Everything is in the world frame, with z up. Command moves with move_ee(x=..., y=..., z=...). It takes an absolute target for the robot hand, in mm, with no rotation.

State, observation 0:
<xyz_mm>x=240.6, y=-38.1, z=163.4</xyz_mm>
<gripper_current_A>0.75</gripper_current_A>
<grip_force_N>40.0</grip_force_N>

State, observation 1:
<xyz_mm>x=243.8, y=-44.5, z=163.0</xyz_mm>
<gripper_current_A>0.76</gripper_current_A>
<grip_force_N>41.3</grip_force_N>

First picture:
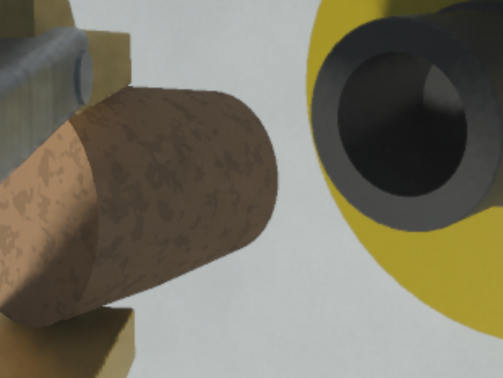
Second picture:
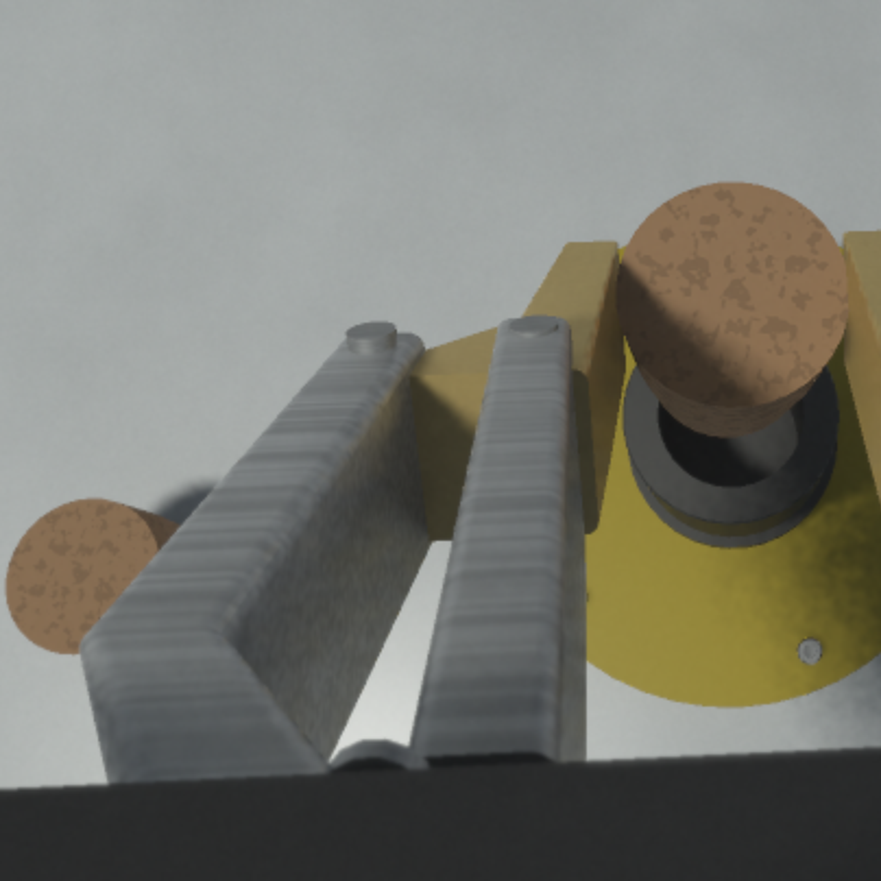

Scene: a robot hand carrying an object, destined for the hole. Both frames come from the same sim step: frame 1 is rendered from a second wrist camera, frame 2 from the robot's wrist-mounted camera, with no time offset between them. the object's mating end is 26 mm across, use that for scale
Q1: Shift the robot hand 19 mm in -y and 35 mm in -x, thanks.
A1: move_ee(x=208.8, y=-63.5, z=163.0)
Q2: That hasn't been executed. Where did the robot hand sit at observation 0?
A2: x=240.6, y=-38.1, z=163.4
